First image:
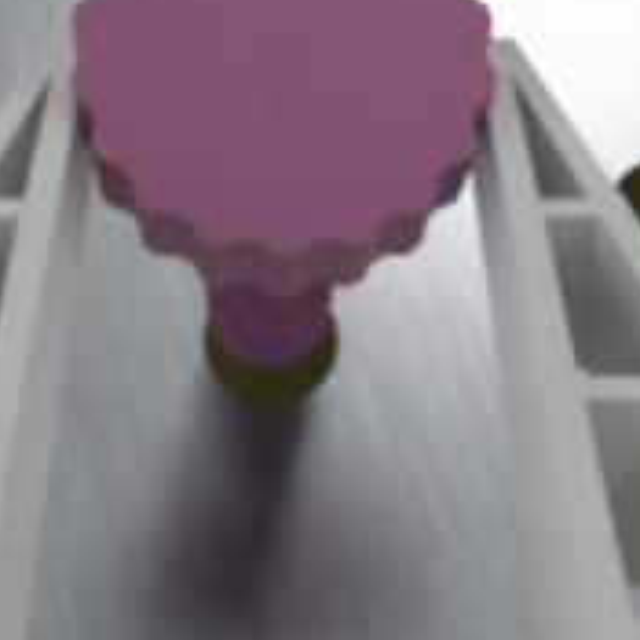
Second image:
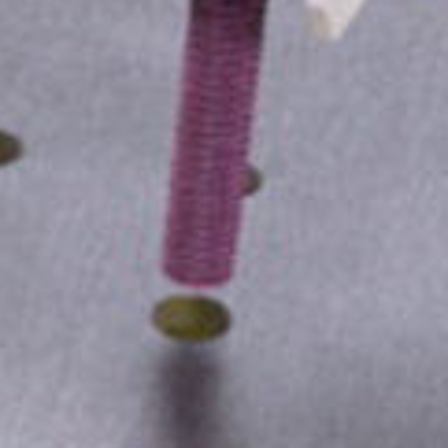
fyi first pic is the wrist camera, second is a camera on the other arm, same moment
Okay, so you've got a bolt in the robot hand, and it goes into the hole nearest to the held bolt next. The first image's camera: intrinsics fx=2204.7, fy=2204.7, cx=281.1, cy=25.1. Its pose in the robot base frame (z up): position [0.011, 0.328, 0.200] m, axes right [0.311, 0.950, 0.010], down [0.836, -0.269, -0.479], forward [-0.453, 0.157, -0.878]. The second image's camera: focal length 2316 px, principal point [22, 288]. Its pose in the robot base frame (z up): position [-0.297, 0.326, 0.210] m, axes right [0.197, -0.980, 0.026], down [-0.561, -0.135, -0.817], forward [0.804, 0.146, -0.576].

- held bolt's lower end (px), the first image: [268, 304]
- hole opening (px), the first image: [271, 339]
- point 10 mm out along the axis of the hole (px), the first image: [271, 293]
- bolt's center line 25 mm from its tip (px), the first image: [274, 204]
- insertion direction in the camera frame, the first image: [-0.01, 0.48, 0.88]
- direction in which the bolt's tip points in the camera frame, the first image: [-0.02, 0.39, 0.92]
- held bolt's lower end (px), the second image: [196, 273]
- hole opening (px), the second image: [191, 317]
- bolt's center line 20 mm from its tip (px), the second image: [213, 134]
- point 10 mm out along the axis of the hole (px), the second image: [196, 255]
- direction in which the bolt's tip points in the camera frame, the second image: [-0.07, 0.87, 0.50]
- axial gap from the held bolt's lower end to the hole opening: 7 mm
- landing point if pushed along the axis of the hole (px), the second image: [192, 319]
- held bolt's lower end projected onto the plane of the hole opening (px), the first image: [268, 338]

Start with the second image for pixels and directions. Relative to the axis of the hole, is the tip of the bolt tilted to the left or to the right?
left

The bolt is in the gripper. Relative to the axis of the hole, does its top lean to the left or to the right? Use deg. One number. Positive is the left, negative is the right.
-2

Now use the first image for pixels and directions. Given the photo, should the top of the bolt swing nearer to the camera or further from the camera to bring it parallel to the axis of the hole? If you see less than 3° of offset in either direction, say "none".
further
